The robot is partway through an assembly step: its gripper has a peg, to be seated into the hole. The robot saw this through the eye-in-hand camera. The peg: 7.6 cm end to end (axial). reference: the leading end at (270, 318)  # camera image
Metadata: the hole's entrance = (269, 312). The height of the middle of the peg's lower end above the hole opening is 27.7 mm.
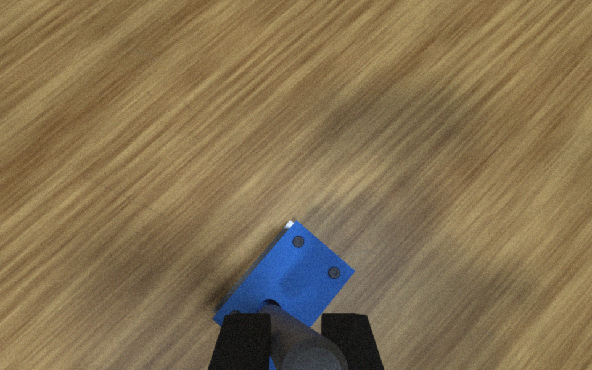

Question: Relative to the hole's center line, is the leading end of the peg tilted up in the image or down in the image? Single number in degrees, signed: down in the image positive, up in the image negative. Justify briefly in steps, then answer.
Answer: Leading end at (270, 318)
50 mm back along its center line: (290, 343)
If it were straight, that would be at (277, 353)
The difference has a component of 9.7 px up in the image
At about 6.19 px/mm, that's 9.7 / 6.19 = 1.6 mm
Its back end leans asin(1.6 / 50) = 2° that way, so its leading end points down in the image
Answer: +2

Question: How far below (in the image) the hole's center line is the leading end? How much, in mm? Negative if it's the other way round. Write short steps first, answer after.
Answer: Leading end at (270, 318), hole at (269, 312)
Gap along the axis ≈ 27.7 mm
Pushed straight in, it lands at (268, 309)
Its miss has a component of 3.0 px up in the image
Scale that way ≈ 3.02 px/mm
Offset = 3.0 / 3.02 = 1.0 mm
Answer: -1.0

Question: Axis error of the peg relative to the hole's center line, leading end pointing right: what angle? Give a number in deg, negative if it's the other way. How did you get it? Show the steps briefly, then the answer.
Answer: Leading end at (270, 318)
50 mm back along its center line: (290, 343)
If it were straight, that would be at (277, 353)
The difference has a component of 13.2 px right
At about 5.88 px/mm, that's 13.2 / 5.88 = 2.2 mm
Its back end leans asin(2.2 / 50) = 3° that way, so its leading end points left
Answer: -3

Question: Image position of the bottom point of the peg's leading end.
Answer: (270, 329)

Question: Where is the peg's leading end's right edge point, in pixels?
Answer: (281, 318)

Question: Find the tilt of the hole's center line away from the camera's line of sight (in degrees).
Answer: 6°

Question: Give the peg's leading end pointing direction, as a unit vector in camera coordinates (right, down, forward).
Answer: [-0.13, 0.21, 0.97]

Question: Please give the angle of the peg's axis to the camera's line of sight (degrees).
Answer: 6°
